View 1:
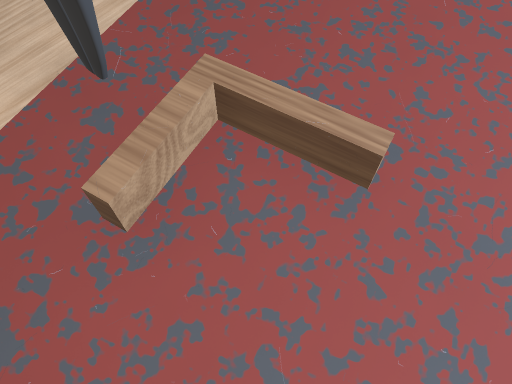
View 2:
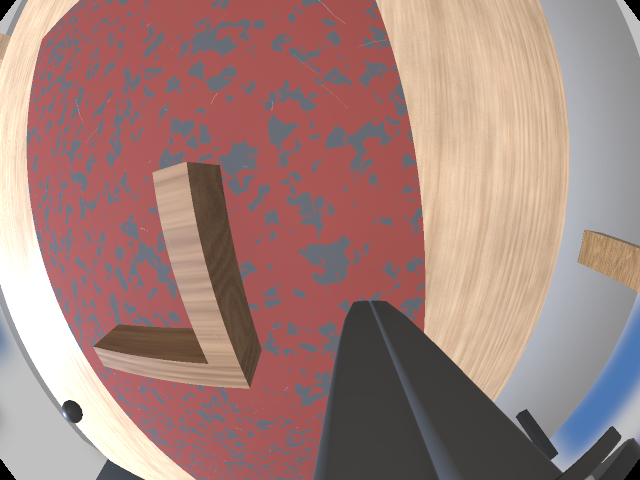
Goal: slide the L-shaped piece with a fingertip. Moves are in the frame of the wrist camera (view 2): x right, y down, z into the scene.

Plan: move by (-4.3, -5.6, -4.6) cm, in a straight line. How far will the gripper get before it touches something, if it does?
All the way
